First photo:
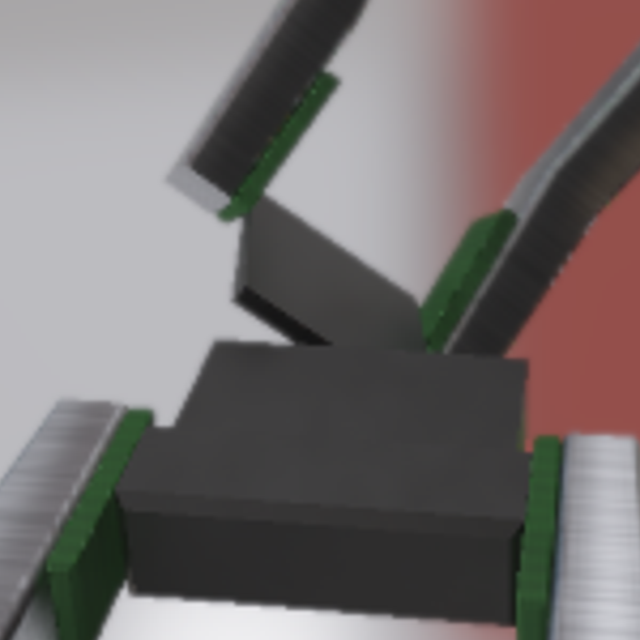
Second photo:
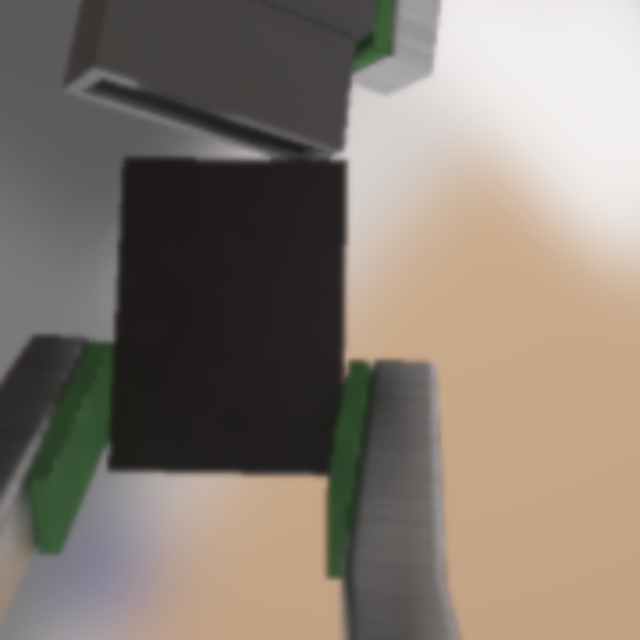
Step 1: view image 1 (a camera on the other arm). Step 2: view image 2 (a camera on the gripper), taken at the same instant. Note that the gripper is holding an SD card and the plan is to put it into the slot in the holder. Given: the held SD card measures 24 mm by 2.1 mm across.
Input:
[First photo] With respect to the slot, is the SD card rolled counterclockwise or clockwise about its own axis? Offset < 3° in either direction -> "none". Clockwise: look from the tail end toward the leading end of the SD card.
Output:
Counterclockwise
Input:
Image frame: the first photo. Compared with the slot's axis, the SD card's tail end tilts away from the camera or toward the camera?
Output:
Away
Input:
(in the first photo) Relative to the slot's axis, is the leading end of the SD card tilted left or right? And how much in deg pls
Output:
Right, 9°
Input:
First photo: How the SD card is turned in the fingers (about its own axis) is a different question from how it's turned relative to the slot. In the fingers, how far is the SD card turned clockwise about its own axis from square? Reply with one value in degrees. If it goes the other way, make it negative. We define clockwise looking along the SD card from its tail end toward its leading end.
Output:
1
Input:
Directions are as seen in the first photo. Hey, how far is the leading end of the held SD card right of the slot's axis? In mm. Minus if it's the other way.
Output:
-3.7
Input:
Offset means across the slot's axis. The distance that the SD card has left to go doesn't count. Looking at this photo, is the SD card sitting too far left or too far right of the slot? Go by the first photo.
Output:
It's sitting too far left.
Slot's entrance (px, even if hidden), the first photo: [371, 384]
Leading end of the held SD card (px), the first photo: [338, 361]
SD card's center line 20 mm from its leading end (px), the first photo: [333, 285]
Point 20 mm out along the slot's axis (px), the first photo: [404, 270]
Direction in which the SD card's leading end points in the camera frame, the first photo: [0.13, 0.19, -0.97]
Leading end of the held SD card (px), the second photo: [236, 158]
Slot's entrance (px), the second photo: [208, 122]
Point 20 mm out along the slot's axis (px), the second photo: [179, 310]
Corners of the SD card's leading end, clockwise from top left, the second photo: [122, 156], [347, 158], [349, 159], [127, 157]
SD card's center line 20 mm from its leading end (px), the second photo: [229, 351]
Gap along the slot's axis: 3.0 mm
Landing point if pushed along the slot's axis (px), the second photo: [239, 131]
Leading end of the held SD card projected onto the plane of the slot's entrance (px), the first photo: [331, 380]
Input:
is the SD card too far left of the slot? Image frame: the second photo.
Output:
no
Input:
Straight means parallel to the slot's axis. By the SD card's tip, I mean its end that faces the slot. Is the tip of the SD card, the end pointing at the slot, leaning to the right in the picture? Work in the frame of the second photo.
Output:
No
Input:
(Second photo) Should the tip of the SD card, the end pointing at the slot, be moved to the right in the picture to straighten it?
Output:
Yes
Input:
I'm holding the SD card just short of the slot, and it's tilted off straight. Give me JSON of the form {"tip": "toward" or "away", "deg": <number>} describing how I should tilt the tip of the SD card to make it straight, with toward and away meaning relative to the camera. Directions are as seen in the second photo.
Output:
{"tip": "away", "deg": 16}
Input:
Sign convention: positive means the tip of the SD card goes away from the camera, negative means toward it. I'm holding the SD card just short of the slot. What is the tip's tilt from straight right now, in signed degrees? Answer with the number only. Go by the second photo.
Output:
-16
